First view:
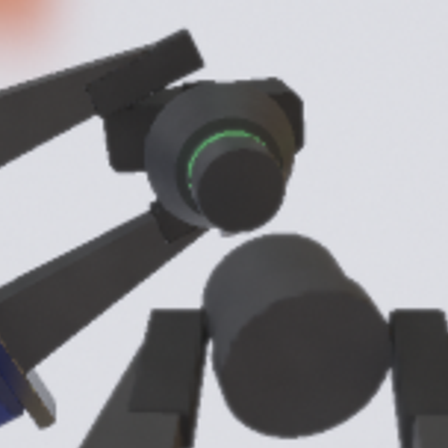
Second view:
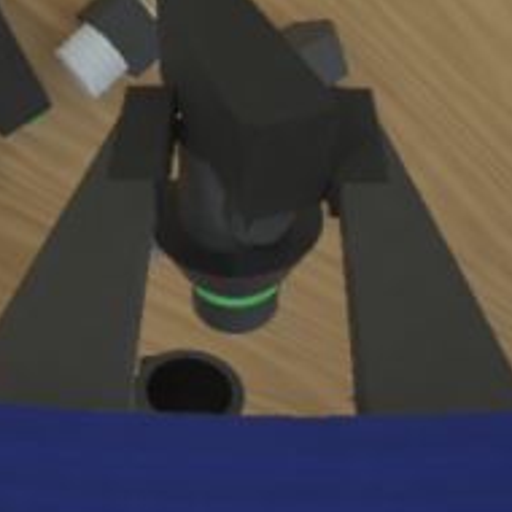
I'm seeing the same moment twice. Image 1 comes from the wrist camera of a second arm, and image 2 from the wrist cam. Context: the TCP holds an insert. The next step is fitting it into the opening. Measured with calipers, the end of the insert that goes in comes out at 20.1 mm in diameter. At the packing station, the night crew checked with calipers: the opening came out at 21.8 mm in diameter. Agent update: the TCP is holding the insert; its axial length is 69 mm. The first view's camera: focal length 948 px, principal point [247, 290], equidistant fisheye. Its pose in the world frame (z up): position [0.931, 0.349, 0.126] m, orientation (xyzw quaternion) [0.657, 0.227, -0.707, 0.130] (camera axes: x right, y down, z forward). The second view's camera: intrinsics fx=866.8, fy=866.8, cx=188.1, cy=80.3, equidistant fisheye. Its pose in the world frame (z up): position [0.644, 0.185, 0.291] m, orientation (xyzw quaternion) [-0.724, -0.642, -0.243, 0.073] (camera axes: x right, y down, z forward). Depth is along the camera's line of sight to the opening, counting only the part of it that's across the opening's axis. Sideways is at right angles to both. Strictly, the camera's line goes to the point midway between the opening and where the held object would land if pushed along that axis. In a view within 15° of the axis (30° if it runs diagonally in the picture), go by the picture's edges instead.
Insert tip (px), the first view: [241, 191]
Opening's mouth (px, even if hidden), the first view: [272, 297]
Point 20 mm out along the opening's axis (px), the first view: [247, 248]
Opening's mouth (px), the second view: [189, 390]
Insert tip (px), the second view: [235, 303]
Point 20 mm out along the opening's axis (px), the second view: [197, 340]
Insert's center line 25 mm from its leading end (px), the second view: [236, 223]
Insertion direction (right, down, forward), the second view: [-0.10, 0.84, 0.54]
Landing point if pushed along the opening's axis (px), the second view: [219, 380]
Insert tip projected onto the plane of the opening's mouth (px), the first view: [278, 257]
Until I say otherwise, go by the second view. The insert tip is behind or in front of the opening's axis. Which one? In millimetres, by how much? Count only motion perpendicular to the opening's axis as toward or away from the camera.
5.1 mm behind
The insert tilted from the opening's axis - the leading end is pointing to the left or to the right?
Right
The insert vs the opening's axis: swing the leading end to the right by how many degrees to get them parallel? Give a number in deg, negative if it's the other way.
-7
